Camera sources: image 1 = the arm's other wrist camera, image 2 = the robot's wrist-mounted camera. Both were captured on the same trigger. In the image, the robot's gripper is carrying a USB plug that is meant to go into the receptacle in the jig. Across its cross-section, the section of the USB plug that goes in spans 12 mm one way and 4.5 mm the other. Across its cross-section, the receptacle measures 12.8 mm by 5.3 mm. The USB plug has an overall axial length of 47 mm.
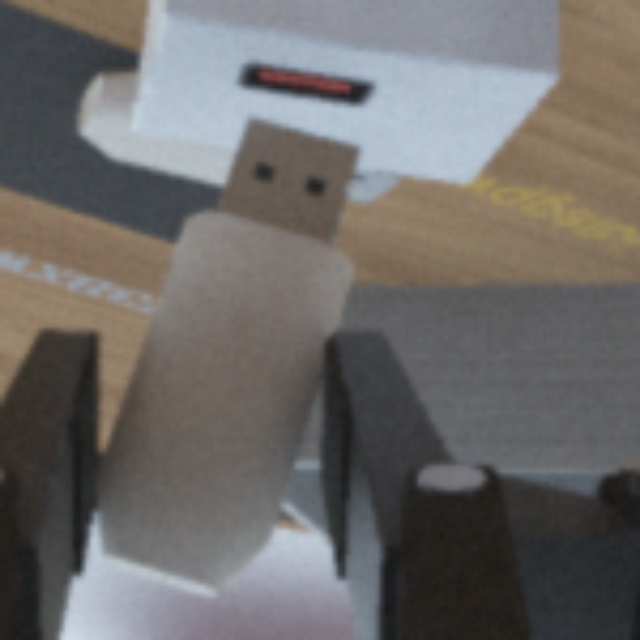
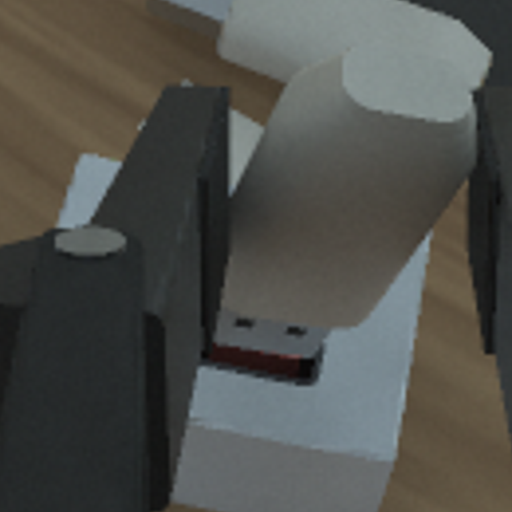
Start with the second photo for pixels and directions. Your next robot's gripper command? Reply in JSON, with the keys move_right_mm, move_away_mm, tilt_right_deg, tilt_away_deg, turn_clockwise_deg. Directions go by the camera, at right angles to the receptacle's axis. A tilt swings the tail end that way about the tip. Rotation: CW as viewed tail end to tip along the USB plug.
{"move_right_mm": 0.2, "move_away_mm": 1.7, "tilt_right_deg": -11, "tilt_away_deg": 1, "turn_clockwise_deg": 9}
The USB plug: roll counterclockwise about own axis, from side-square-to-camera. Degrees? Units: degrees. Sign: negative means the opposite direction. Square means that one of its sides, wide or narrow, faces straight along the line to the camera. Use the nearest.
24.6
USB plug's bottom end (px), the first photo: (304, 139)
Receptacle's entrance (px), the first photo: (305, 84)
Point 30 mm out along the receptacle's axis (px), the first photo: (278, 361)
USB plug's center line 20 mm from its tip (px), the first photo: (246, 317)
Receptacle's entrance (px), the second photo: (255, 348)
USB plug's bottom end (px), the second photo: (256, 331)
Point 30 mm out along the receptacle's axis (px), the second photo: (278, 197)
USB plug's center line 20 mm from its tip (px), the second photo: (312, 240)
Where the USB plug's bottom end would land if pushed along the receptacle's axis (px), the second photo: (251, 362)
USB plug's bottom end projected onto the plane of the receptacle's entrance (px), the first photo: (309, 78)
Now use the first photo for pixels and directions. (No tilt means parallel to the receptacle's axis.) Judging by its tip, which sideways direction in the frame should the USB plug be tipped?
Left
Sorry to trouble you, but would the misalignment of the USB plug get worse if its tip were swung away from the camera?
Yes
